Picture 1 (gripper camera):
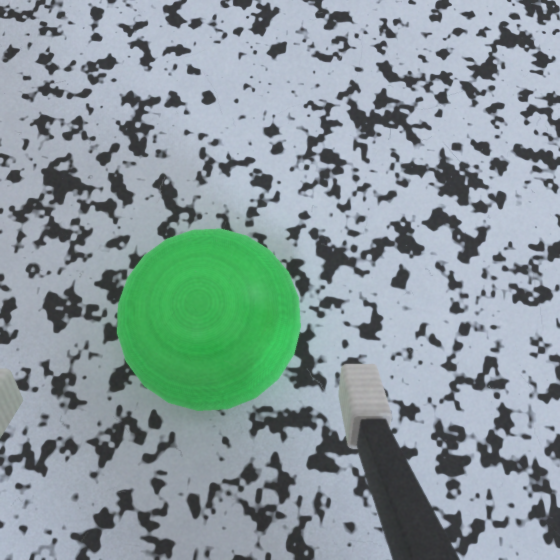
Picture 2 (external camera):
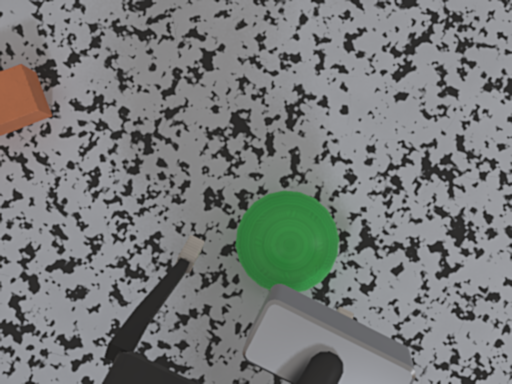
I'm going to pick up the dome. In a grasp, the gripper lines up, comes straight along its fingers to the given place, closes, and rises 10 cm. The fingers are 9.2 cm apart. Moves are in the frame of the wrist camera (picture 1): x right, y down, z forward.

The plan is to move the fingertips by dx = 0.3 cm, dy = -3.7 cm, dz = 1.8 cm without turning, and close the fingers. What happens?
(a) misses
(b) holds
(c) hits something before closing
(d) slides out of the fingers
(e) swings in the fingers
d

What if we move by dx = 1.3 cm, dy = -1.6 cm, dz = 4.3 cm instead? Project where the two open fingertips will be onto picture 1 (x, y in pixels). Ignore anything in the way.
(118, 316) and (356, 313)
